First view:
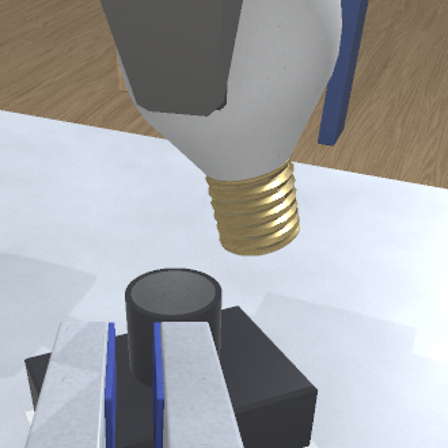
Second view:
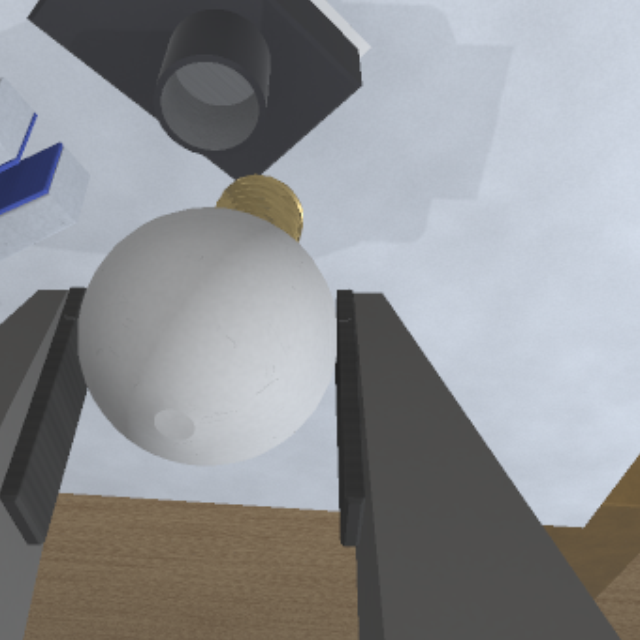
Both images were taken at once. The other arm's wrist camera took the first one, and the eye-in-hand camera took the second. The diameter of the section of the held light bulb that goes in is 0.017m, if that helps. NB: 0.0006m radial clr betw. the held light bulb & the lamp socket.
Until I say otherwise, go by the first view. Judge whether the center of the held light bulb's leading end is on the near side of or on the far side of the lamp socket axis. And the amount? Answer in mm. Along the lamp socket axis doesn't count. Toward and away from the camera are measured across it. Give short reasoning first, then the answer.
The first view: leading end at (259,234), lamp socket at (173,291)
The second view: leading end at (261,213), lamp socket at (210,108)
Let g be the gap along the axis, d the offset away from the first view's camera, and s the offset to the right in the first view
s ≈ 17.9 mm
In the first view it looks 11.2 mm out along the axis: 0.85 g + 0.52 d - 0.04 s = 11.2
In the second view it looks 13.3 mm across the axis (right is positive): 0.83 d + 0.56 s = 13.3
Solving: g = 11.6 mm, d = 3.9 mm
Answer: far side, 3.9 mm
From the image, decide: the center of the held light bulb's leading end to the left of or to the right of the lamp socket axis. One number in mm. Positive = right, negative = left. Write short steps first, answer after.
Leading end at (259,234), lamp socket at (173,291)
Gap along the axis ≈ 11.5 mm
Pushed straight in, it lands at (256,283)
Its miss has a component of 83.0 px right
Scale that way ≈ 4.65 px/mm
Offset = 83.0 / 4.65 = 17.8 mm
Answer: 17.8
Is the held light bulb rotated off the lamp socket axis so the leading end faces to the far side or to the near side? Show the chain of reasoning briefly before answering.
If it were straight, the held light bulb would be seen about 64° from end-on
It's seen about 59° from end-on
Its tail end leans 64 - 59 = 5° to the near side, so its leading end points to the far side
Answer: far side
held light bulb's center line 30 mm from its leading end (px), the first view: (235,90)
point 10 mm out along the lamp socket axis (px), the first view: (172,250)
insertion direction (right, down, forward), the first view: [0.05, 0.79, 0.61]
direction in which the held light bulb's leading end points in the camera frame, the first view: [0.27, 0.74, 0.62]
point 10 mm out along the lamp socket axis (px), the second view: (204,137)
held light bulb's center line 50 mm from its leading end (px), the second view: (190,386)
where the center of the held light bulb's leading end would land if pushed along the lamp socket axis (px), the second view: (264,178)
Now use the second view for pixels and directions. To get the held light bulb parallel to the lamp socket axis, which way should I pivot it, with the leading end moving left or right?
left
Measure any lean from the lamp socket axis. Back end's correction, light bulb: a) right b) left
a
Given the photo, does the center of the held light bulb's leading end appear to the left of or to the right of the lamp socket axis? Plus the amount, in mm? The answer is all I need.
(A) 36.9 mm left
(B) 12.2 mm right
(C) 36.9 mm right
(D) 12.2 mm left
B
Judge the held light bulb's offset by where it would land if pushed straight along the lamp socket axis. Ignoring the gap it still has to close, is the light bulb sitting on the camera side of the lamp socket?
No
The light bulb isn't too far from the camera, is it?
Yes, it is.
